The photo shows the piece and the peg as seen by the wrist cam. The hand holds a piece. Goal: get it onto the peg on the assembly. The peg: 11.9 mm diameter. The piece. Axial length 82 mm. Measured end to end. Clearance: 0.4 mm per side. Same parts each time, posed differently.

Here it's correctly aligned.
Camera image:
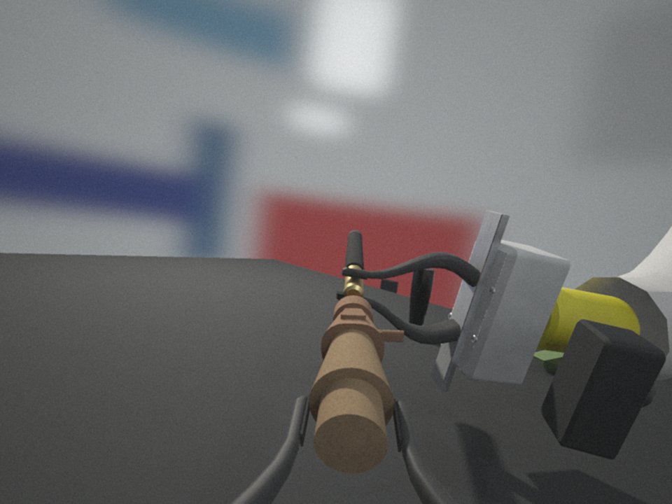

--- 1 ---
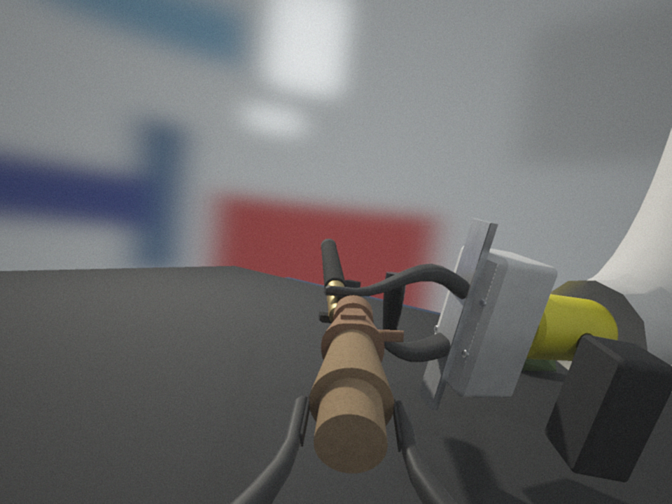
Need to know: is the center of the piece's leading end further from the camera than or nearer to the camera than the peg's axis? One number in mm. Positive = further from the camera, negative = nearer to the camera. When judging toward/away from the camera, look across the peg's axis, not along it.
-2
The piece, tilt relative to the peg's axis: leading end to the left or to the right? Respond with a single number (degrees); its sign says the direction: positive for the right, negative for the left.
7.0
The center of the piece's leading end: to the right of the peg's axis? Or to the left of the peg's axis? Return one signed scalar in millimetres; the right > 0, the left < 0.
7
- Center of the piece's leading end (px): [353, 312]
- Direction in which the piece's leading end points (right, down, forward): [0.06, -0.27, 0.96]

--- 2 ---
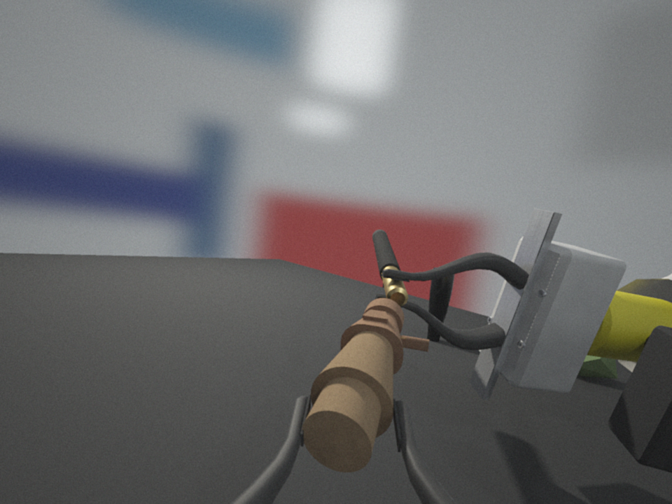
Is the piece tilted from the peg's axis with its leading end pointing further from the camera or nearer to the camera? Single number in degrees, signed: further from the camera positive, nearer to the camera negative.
3.8
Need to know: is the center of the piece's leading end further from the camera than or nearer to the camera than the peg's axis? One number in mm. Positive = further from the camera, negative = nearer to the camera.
1
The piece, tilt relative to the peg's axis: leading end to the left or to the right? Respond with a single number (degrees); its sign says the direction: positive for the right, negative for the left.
13.8
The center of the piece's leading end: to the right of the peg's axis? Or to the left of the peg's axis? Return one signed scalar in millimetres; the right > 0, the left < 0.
-9
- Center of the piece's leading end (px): [384, 315]
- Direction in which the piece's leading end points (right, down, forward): [0.31, -0.26, 0.92]

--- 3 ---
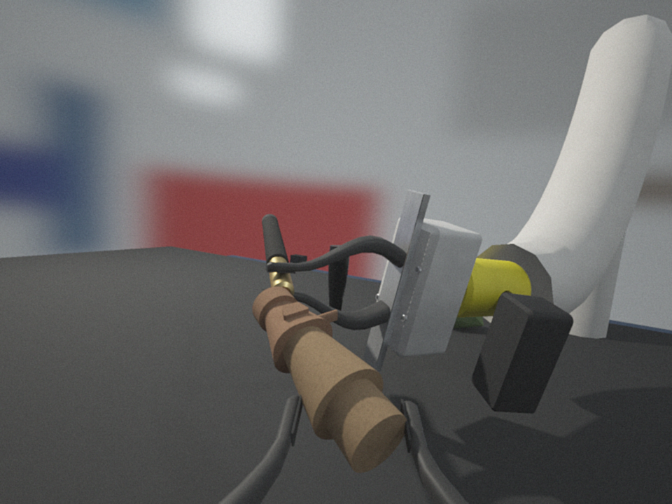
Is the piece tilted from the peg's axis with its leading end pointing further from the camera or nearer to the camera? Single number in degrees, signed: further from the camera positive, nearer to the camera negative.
-6.6
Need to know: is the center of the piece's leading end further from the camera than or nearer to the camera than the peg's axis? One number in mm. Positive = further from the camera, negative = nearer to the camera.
-2
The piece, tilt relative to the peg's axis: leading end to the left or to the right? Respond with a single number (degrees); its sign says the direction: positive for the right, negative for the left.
-18.5
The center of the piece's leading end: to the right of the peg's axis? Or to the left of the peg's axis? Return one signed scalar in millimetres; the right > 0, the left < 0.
-6
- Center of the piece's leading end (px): [272, 304]
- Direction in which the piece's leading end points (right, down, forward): [-0.53, -0.37, 0.76]

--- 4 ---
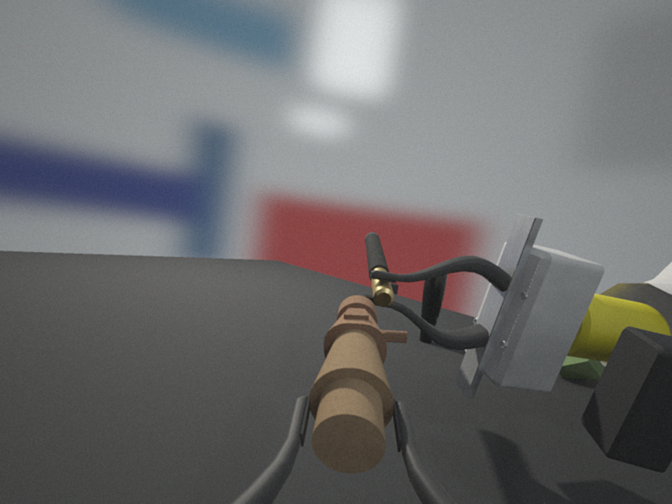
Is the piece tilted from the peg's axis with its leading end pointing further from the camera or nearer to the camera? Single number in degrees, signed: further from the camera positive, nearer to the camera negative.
-0.3
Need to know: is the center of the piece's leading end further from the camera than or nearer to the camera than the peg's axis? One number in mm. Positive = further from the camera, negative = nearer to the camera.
-2
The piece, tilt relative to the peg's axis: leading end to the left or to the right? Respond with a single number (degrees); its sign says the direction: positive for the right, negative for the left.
2.0
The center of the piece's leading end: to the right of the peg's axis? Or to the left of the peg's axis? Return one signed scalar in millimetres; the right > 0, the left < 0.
-15
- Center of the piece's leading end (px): [357, 312]
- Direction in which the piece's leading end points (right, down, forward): [0.09, -0.28, 0.96]
